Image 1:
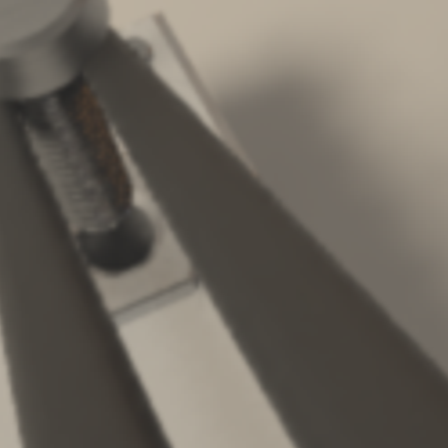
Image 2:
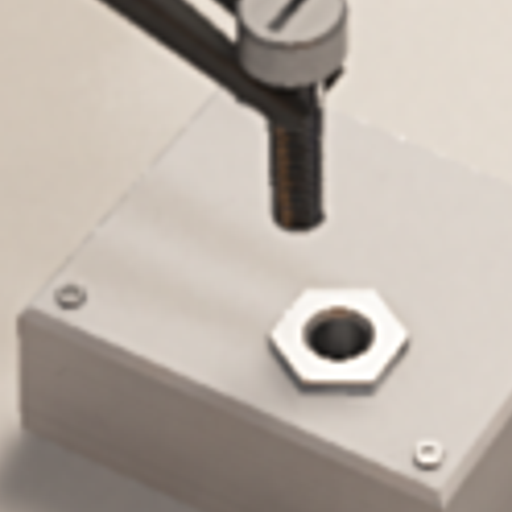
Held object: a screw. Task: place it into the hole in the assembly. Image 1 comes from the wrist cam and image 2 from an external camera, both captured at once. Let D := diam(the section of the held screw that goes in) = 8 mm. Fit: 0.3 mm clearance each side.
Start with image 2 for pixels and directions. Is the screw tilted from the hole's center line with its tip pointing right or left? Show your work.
Tip at (299,215)
30 mm back along its center line: (293,56)
If it were straight, that would be at (302,56)
The difference has a component of 9.4 px left
At about 7.41 px/mm, that's 9.4 / 7.41 = 1.3 mm
Its upper end leans asin(1.3 / 30) = 2° that way, so its tip points right
Answer: Right
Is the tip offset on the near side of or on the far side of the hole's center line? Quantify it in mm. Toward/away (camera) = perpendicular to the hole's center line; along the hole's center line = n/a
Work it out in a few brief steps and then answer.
Image 2: tip at (299,215), hole at (338,334)
Image 1: tip at (94,195), hole at (113,231)
Let g be the gap along the axis, d the offset away from image 2's camera, and s the offset to the right in image 2
s ≈ -6.0 mm
In image 2 it looks 16.1 mm out along the axis: 0.68 g + 0.73 d = 16.1
In image 1 it looks 3.8 mm out along the axis: 0.5 g - 0.43 d + 0.75 s = 3.8
Solving: g = 19.7 mm, d = 3.7 mm
Answer: 3.7 mm to the far side
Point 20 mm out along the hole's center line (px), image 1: (67,138)
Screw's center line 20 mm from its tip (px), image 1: (49,91)
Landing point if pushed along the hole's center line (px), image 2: (296,315)
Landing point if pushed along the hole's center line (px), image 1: (139,285)
